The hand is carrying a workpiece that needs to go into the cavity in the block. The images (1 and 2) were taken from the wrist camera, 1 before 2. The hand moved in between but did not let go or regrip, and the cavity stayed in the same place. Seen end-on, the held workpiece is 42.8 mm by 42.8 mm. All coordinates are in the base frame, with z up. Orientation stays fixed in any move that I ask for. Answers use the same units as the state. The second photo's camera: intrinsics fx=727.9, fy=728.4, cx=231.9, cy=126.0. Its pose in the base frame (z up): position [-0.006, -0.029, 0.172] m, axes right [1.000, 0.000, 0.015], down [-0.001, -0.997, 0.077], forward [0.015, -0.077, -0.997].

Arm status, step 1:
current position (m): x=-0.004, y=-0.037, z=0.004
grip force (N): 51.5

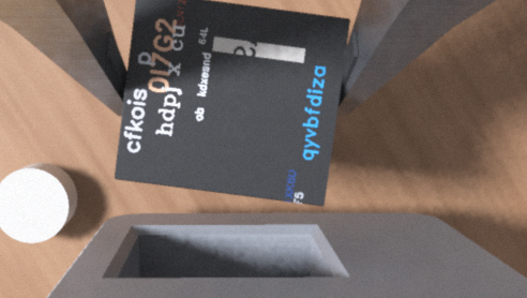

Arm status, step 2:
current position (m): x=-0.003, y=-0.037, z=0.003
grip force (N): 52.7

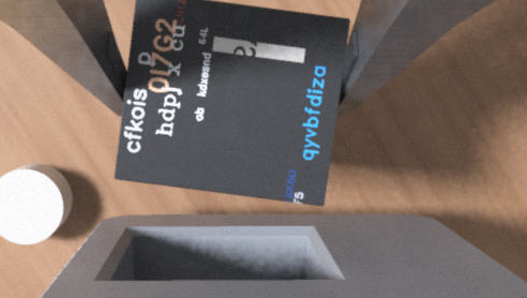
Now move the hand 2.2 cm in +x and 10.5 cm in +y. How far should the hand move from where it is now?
x=0.022, y=0.105, z=0.000
